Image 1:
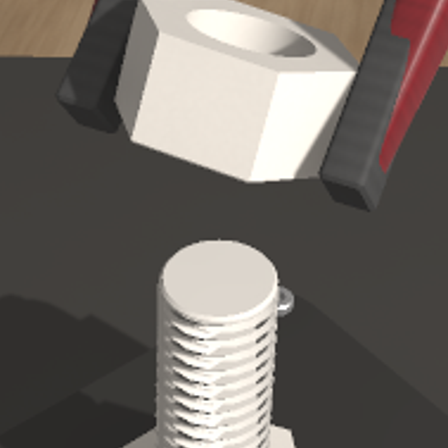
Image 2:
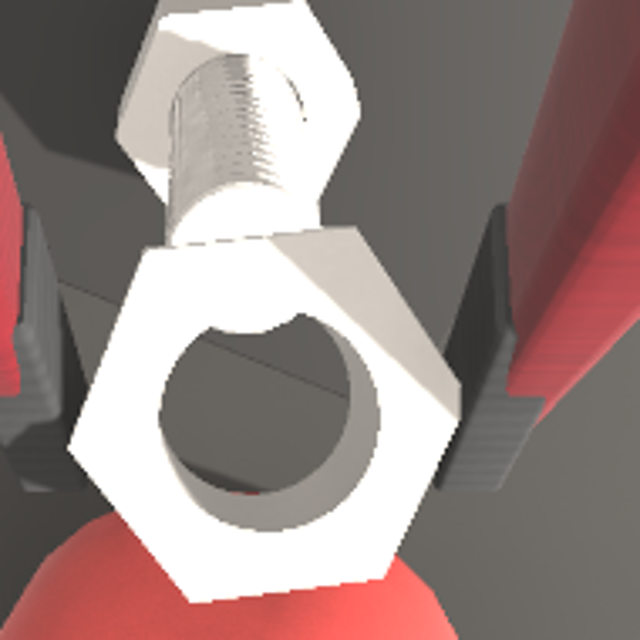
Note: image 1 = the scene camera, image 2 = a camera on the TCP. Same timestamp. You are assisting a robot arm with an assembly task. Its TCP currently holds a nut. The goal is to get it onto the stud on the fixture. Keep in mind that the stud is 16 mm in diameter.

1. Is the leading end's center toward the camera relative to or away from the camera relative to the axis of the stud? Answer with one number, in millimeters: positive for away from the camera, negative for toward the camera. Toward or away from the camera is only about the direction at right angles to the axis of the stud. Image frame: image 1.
-1.2
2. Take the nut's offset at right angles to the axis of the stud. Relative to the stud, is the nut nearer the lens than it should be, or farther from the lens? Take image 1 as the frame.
Nearer
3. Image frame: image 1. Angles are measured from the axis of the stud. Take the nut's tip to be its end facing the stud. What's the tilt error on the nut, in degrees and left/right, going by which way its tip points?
13° left
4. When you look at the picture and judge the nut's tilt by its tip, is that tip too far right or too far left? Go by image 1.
The tip is too far left.
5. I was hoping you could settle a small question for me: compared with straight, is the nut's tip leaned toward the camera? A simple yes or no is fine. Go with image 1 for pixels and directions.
Yes
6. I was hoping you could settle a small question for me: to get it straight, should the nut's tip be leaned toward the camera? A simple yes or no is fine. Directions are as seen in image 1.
No
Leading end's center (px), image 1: [222, 137]
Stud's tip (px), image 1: [219, 277]
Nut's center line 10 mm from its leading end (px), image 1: [243, 60]
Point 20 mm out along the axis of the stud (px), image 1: [223, 154]
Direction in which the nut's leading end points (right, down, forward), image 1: [-0.27, 0.95, 0.17]
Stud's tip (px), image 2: [244, 262]
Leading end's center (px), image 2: [253, 398]
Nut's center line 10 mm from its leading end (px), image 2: [265, 416]
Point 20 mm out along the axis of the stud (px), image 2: [248, 364]
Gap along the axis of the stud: 23.5 mm
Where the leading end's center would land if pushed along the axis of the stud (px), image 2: [247, 274]
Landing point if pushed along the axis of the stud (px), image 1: [217, 283]
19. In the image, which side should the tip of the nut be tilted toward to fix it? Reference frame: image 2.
Right
